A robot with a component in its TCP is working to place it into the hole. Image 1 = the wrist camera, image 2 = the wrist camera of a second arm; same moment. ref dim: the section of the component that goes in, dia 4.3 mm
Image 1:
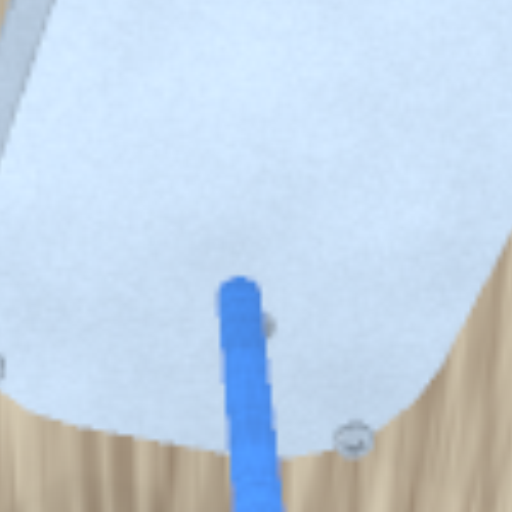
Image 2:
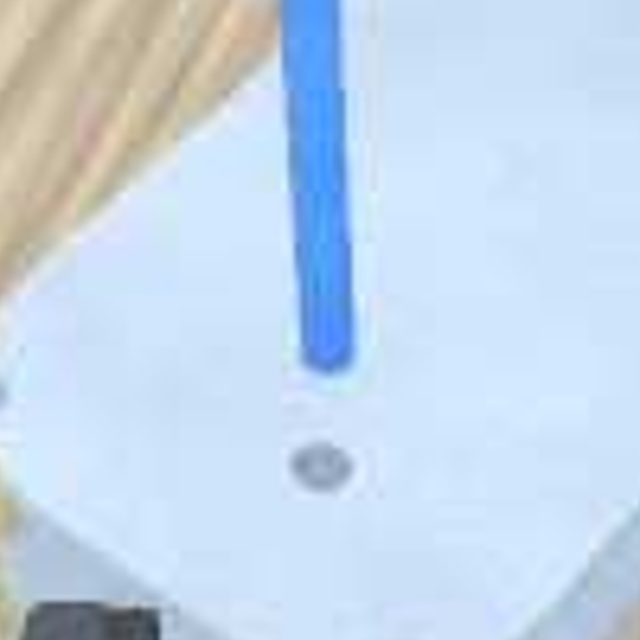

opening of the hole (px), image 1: [252, 328]
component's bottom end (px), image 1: [238, 294]
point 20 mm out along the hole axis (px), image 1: [283, 458]
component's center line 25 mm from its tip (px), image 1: [254, 463]
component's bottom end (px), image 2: [328, 354]
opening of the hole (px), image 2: [321, 467]
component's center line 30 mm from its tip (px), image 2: [313, 80]
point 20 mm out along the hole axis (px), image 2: [334, 303]
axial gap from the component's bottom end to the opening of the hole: 4.1 mm
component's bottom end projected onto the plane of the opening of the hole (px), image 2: [326, 386]
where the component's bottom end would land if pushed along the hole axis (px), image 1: [233, 269]
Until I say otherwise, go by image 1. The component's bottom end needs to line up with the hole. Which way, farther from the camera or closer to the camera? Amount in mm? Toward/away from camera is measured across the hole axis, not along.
farther, 8.0 mm
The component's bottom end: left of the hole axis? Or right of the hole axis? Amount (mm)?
left, 0.6 mm
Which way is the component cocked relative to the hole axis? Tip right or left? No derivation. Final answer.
right
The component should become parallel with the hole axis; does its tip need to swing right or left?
left
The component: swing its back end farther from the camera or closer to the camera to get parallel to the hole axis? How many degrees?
farther, 1°
